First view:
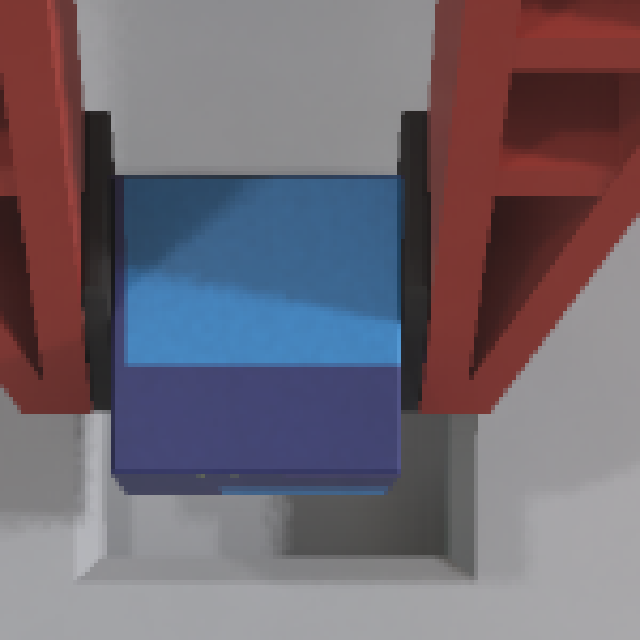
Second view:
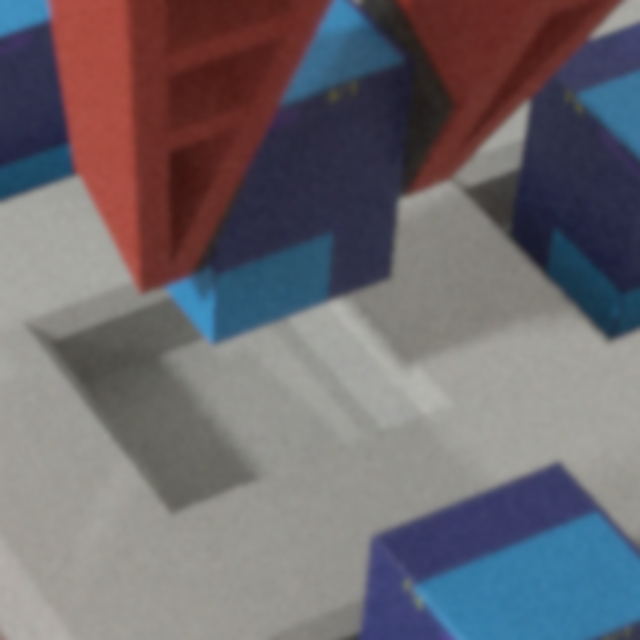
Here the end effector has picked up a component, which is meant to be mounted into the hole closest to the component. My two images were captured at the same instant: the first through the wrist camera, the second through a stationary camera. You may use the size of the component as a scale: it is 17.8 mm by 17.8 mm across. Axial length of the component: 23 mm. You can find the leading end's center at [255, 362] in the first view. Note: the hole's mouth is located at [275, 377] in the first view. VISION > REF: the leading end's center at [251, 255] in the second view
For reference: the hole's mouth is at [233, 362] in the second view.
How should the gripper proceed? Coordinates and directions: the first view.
It's lined up and straight, so guide it straight in.
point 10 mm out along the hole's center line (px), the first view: [276, 363]
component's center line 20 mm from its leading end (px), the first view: [255, 330]
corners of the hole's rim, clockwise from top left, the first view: [97, 195], [453, 195], [450, 556], [100, 556]
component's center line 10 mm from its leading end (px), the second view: [256, 163]
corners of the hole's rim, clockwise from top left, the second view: [48, 327], [283, 240], [425, 399], [179, 495]
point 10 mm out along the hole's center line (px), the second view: [237, 277]
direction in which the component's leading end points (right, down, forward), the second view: [0.05, 0.60, 0.80]
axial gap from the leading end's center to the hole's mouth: 12 mm
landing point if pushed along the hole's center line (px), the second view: [246, 357]
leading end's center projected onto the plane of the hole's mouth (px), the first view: [256, 378]
